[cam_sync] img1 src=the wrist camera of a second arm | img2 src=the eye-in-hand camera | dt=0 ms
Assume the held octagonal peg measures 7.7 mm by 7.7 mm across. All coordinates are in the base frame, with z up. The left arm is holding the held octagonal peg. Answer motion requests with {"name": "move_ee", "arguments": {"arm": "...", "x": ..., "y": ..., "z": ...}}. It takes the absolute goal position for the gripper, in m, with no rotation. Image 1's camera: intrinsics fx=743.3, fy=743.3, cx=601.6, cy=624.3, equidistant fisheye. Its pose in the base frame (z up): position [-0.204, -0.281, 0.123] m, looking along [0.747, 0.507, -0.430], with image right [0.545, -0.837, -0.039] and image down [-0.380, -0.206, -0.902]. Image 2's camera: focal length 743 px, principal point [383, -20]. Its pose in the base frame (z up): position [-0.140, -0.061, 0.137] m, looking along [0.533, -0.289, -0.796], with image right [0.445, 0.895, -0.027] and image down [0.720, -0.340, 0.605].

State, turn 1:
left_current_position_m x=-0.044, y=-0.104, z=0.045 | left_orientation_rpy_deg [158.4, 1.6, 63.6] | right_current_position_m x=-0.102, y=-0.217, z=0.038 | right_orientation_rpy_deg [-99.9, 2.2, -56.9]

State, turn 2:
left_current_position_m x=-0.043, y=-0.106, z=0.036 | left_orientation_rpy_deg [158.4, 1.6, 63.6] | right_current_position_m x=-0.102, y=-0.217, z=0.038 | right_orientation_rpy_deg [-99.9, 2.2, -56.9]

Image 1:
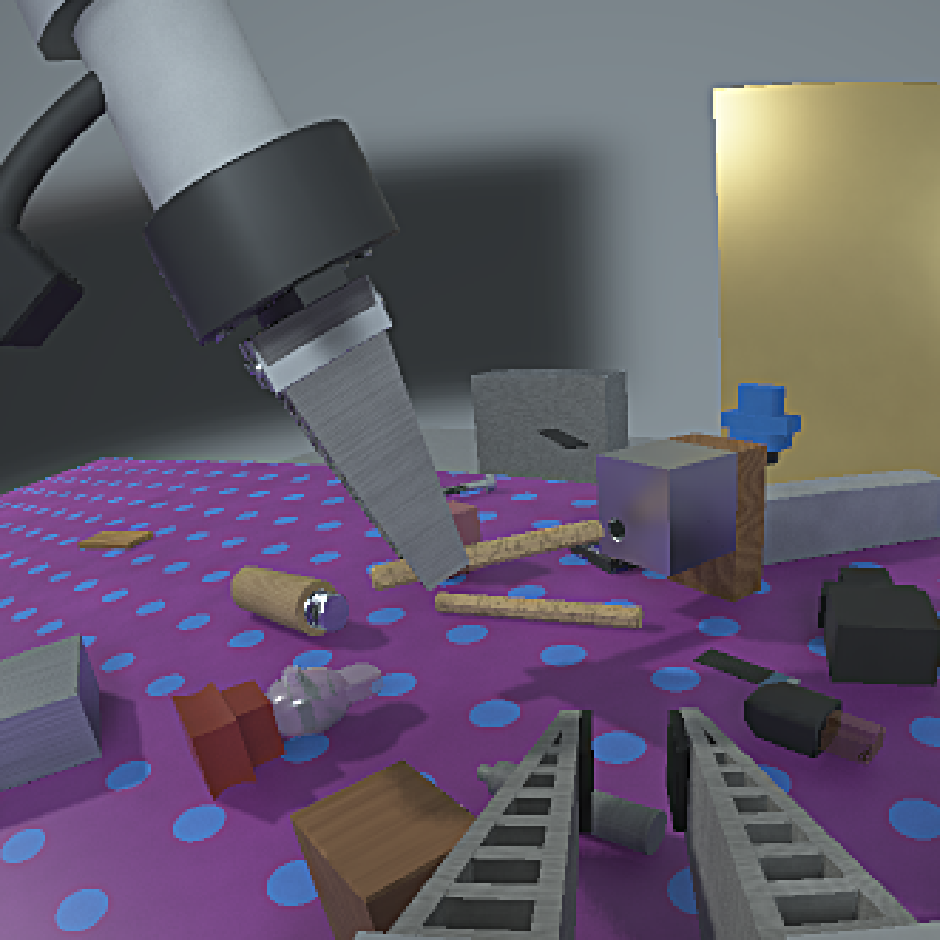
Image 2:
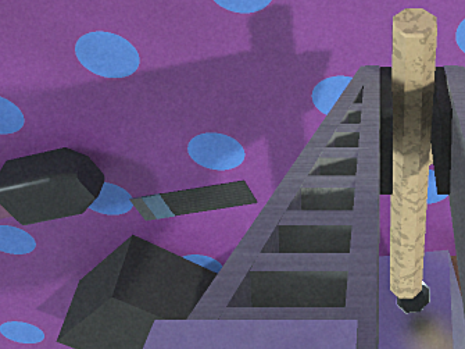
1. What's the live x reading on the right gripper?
-0.102
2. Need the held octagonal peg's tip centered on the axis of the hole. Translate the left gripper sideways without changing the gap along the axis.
{"name": "move_ee", "arguments": {"arm": "left", "x": -0.043, "y": -0.106, "z": 0.034}}
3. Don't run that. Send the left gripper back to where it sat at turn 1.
{"name": "move_ee", "arguments": {"arm": "left", "x": -0.044, "y": -0.104, "z": 0.045}}
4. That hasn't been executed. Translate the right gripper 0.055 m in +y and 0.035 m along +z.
{"name": "move_ee", "arguments": {"arm": "right", "x": -0.102, "y": -0.162, "z": 0.073}}
